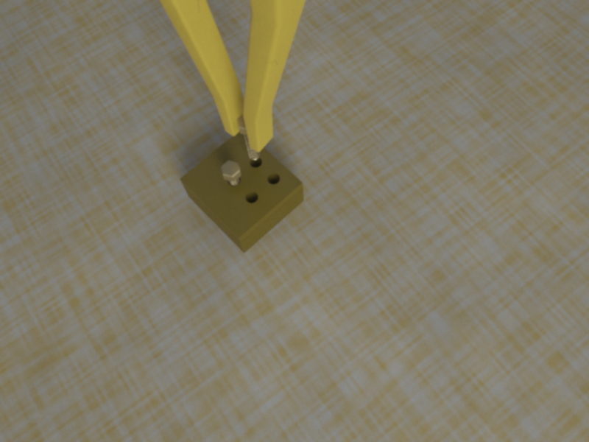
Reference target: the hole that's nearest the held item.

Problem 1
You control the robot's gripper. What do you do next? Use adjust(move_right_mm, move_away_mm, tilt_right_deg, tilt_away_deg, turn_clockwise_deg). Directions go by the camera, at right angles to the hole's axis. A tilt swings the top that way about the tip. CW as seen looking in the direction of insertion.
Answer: adjust(0.1, -0.2, 0, 0, 0)

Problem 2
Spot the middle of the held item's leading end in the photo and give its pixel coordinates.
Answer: (254, 155)

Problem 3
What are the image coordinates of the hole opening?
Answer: (255, 162)

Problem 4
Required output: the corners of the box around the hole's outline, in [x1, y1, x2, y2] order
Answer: [249, 156, 262, 167]

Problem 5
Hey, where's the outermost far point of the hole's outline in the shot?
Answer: (254, 157)

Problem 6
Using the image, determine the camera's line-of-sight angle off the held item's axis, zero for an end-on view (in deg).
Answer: 31 deg

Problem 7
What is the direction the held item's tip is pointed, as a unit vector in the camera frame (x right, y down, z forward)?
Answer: [0.04, 0.40, 0.92]

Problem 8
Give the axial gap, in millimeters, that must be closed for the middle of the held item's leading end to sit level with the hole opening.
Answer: 6 mm

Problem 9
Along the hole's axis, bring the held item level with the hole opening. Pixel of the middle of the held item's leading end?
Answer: (255, 162)
